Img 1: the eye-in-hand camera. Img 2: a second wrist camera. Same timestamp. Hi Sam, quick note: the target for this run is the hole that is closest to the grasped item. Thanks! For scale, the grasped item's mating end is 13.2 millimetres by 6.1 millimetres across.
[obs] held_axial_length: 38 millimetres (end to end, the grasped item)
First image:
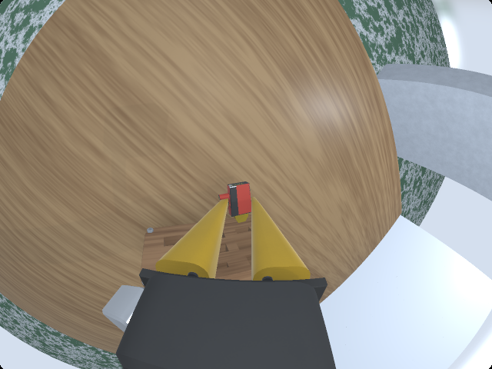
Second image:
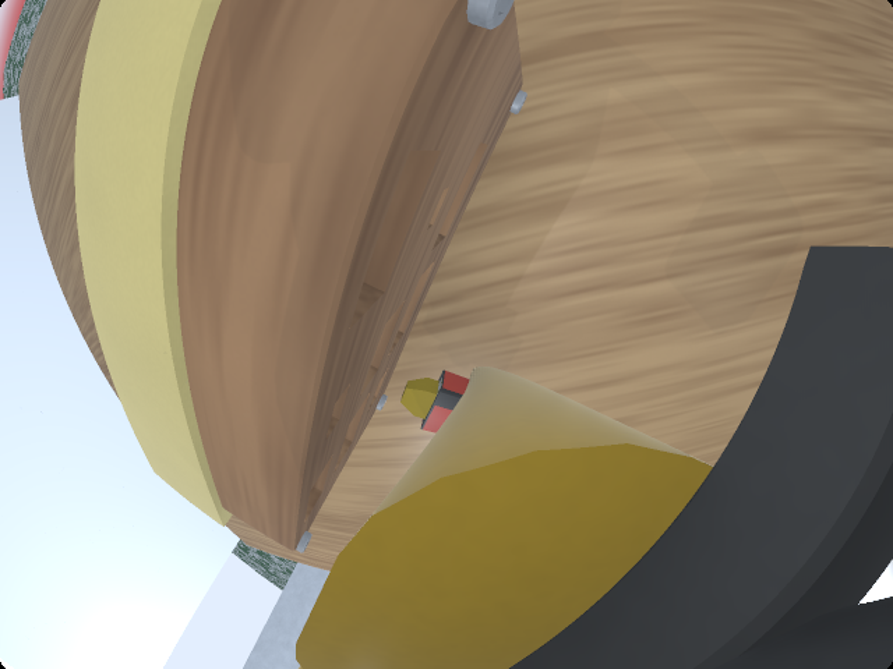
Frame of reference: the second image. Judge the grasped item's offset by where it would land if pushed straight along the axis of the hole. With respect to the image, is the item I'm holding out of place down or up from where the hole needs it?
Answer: up

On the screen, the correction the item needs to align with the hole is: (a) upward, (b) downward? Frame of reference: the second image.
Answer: (b) downward

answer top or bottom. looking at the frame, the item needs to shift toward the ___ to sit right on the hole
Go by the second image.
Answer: bottom

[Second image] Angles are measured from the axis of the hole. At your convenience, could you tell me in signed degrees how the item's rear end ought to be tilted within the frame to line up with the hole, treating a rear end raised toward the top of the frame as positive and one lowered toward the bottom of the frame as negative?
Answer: -9°

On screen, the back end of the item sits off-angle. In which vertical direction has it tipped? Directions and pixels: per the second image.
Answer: Up

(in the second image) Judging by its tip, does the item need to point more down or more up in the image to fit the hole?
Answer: up

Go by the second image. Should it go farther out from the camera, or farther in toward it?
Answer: Farther in toward the camera, 2.3 mm.

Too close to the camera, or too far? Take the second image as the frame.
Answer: Too far.

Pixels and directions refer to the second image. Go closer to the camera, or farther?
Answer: Closer.

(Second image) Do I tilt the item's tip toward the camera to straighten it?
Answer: No.

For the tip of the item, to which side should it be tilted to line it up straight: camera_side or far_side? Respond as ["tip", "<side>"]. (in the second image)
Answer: ["tip", "far_side"]
